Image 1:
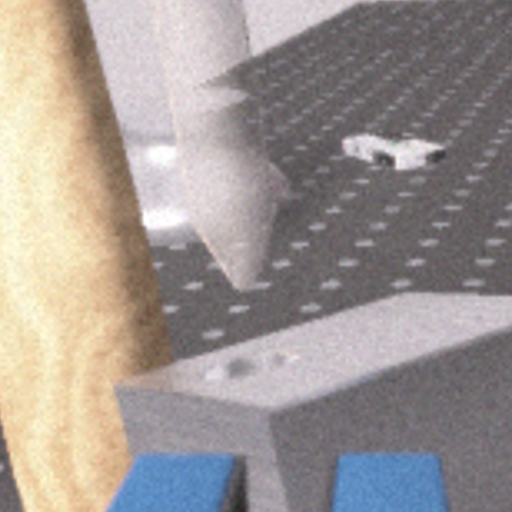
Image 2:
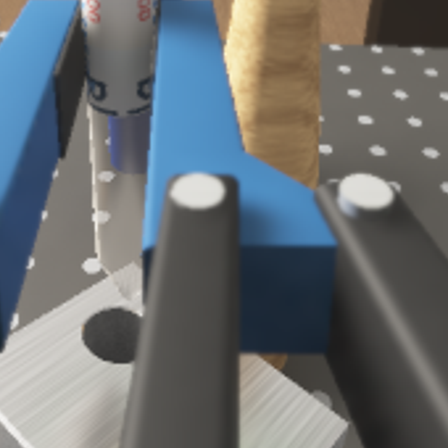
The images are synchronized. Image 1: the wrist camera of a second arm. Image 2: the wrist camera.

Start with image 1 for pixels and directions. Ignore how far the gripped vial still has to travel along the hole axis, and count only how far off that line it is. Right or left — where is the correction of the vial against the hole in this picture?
Left

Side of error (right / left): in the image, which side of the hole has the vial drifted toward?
Right

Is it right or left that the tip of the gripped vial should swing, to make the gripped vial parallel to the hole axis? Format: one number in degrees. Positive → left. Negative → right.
-2

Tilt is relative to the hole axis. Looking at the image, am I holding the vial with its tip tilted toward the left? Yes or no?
Yes

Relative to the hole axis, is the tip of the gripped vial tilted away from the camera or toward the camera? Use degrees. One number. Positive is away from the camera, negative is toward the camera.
11
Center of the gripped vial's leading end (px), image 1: (246, 287)
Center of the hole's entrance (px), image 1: (248, 364)
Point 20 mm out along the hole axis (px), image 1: (217, 226)
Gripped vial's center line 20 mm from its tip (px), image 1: (222, 147)
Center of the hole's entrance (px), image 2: (118, 333)
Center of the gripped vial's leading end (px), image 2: (130, 294)
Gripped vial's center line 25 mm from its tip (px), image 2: (126, 185)
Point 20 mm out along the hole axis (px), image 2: (133, 246)
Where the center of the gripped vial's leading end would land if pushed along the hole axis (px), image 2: (122, 341)
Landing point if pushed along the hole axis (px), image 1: (262, 361)

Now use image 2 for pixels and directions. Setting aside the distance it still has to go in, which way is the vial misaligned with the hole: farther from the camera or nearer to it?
Nearer
